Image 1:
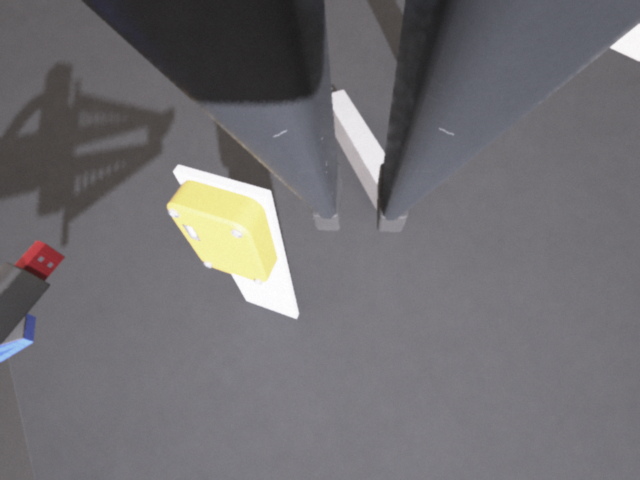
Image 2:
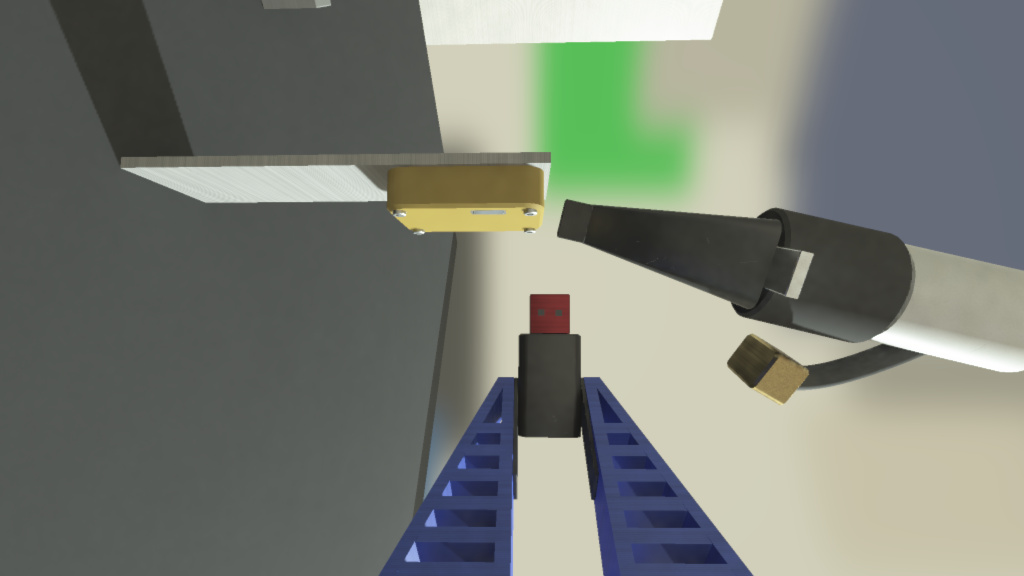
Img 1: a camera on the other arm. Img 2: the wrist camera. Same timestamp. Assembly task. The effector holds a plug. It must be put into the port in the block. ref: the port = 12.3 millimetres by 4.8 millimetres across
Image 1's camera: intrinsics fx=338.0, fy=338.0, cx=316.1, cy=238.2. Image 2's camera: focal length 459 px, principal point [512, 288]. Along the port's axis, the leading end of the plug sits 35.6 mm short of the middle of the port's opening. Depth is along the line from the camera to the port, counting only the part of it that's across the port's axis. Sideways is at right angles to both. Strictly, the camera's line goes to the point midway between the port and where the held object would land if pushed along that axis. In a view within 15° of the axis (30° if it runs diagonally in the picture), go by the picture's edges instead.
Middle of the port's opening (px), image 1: [191, 232]
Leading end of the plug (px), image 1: [51, 248]
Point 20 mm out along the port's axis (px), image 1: [169, 267]
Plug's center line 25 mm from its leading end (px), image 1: [3, 303]
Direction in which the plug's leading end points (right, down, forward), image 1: [0.36, -0.81, 0.46]
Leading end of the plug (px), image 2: [549, 294]
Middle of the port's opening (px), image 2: [488, 212]
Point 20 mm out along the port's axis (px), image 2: [488, 262]
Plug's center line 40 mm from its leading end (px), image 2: [549, 429]
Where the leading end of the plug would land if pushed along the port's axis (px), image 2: [548, 181]
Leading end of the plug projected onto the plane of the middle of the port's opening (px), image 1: [107, 185]

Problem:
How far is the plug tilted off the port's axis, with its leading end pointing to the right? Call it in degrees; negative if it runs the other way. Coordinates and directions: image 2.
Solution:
1

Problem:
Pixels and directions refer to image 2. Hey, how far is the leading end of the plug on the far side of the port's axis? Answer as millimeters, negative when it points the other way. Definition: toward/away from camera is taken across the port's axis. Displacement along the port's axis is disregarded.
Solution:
-37
